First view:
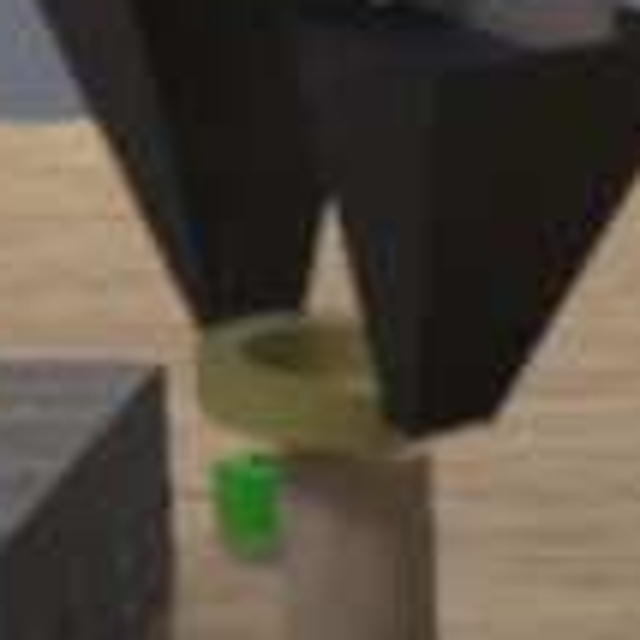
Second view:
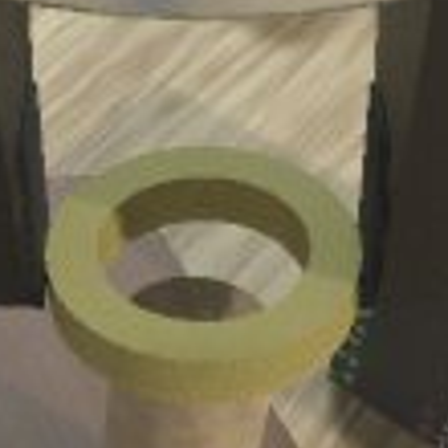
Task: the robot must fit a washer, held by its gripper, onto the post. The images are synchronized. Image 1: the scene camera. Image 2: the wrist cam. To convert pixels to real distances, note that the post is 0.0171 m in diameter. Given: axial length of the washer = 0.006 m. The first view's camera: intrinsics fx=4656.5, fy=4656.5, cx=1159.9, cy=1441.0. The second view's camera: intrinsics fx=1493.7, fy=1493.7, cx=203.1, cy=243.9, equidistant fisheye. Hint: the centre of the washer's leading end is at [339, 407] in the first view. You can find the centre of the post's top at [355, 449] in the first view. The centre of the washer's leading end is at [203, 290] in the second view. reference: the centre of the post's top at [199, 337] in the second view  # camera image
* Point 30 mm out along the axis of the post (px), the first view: [346, 171]
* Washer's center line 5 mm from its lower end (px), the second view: [203, 254]
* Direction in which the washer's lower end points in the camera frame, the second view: [0.00, 0.74, 0.68]
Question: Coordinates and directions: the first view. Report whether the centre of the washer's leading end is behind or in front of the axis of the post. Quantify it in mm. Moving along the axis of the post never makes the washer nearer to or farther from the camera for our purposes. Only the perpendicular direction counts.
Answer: 1 mm in front
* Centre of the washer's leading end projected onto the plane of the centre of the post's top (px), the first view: [340, 451]
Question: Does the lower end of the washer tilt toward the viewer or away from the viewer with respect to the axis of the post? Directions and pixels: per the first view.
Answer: Away
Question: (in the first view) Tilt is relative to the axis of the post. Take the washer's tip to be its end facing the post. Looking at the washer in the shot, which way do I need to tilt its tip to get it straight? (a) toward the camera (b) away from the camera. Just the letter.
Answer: a
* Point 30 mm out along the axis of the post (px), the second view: [238, 113]
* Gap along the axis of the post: 5 mm
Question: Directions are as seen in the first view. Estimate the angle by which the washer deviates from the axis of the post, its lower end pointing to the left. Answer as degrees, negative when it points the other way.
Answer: 1
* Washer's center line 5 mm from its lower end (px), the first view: [338, 362]
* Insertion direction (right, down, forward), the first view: [-0.03, 0.93, 0.38]
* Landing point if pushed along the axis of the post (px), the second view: [198, 322]
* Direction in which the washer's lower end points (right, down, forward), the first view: [-0.08, 0.87, 0.48]
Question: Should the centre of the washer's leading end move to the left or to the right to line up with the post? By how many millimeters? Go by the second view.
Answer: 0 mm
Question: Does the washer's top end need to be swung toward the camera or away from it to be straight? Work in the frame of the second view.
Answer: The top end needs to be swung toward the camera.
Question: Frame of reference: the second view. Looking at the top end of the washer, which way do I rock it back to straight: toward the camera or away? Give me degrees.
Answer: Toward the camera, 2°
